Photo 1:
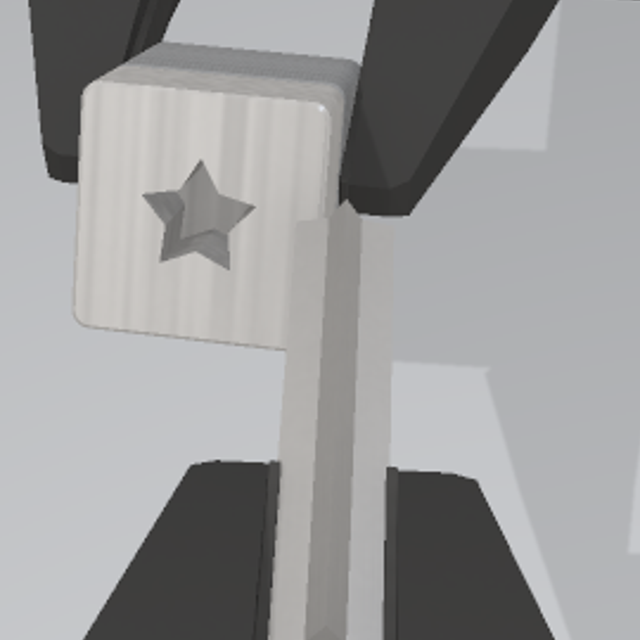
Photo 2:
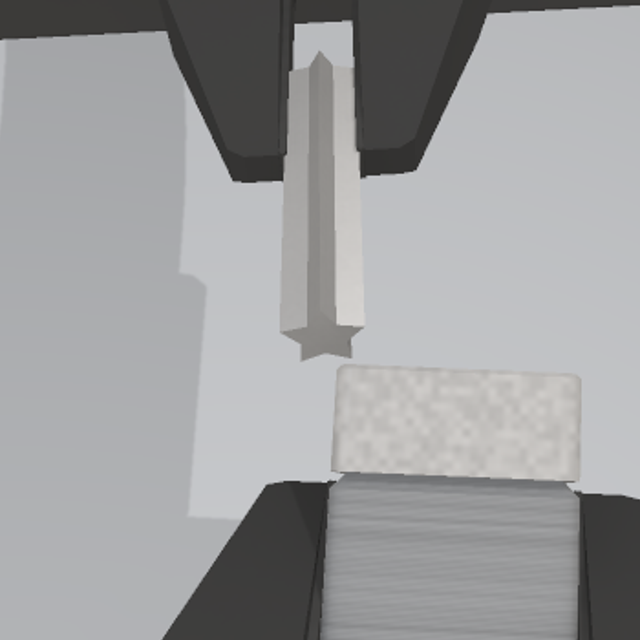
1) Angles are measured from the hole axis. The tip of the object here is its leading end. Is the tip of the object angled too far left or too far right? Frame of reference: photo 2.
Too far right

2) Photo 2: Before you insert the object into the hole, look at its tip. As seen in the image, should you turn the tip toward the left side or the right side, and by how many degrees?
The left side, 5 degrees

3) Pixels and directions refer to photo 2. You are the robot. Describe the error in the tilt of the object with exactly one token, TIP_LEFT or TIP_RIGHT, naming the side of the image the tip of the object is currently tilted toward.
TIP_RIGHT

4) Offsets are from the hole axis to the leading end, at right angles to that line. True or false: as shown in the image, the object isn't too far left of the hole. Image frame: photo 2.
False

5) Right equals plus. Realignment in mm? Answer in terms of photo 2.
12.9 mm

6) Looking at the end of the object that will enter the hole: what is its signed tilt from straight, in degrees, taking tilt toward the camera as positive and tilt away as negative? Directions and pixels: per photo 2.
32°
